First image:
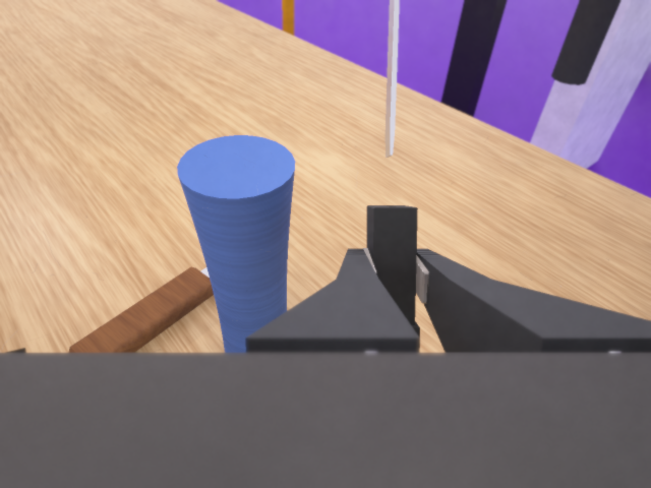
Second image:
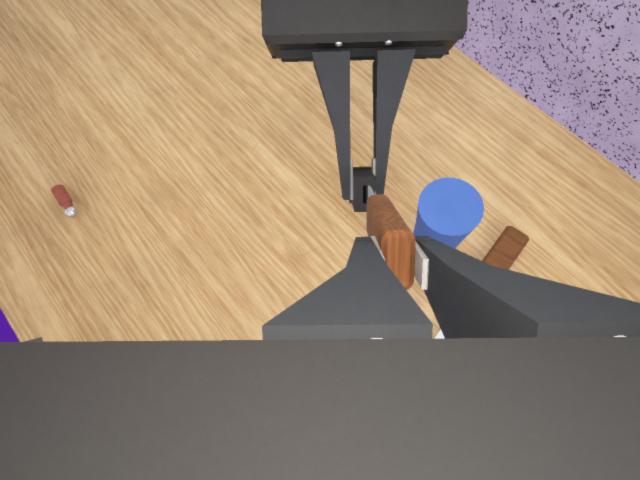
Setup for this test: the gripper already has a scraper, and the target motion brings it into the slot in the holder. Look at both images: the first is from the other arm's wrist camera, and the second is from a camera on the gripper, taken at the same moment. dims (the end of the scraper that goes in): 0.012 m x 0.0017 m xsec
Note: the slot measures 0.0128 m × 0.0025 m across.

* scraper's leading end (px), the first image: (389, 156)
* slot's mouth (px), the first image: (390, 206)
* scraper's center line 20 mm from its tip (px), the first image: (391, 97)
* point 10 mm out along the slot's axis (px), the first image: (390, 178)
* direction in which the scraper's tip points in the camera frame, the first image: [-0.02, 0.99, 0.11]
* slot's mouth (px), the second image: (364, 194)
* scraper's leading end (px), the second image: (368, 194)
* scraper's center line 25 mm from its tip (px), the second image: (371, 201)
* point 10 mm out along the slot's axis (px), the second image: (365, 196)
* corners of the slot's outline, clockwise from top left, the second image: (363, 185), (366, 185), (366, 203), (362, 203)
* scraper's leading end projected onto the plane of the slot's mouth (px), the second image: (366, 190)
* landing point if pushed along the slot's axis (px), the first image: (388, 206)
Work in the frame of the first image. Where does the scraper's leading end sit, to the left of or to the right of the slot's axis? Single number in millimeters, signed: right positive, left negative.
-1
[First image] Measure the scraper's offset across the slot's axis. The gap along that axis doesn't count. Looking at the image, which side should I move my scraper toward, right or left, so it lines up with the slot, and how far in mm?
Right, 1 mm
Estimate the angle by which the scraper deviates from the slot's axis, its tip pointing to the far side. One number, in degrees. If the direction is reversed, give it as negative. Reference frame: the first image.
0
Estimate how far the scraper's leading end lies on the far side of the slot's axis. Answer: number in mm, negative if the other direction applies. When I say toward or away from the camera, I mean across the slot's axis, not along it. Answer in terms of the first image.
-3
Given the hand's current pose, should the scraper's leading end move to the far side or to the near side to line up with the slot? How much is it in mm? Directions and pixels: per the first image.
3 mm to the far side
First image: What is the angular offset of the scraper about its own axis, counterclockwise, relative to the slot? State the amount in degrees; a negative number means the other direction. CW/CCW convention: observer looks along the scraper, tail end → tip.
0
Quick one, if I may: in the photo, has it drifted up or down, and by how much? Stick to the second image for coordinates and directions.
Up, 3 mm
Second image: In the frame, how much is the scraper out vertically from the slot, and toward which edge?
3 mm, toward the top edge
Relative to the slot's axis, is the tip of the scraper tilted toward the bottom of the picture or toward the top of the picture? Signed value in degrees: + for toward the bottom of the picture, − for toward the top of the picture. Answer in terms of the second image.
0
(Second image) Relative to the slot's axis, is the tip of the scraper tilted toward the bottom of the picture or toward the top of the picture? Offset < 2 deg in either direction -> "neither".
neither
